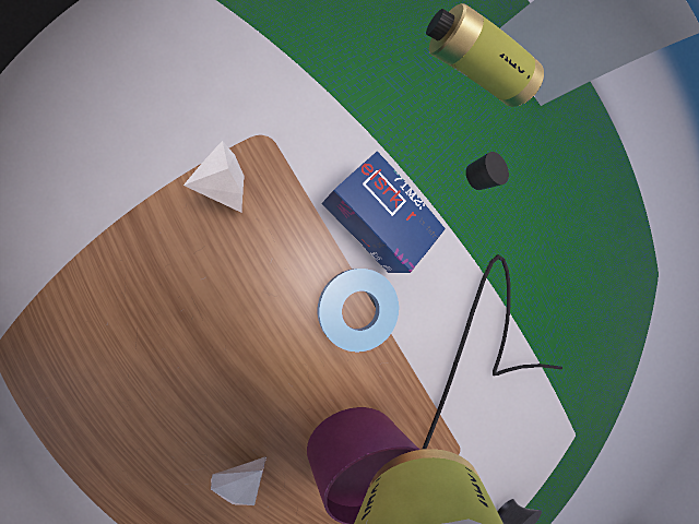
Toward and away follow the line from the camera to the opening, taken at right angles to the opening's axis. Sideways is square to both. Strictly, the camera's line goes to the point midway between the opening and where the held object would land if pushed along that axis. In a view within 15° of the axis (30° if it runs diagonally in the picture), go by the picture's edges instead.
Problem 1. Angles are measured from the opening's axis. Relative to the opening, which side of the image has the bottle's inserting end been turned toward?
Right
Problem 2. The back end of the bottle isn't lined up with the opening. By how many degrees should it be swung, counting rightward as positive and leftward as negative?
+18.3°
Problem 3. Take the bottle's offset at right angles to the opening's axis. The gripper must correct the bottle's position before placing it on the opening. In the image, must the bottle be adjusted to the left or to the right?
To the left
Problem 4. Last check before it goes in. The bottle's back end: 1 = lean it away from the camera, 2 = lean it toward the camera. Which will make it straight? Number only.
1
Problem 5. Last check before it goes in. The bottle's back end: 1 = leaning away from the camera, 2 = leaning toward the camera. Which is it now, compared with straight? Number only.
2
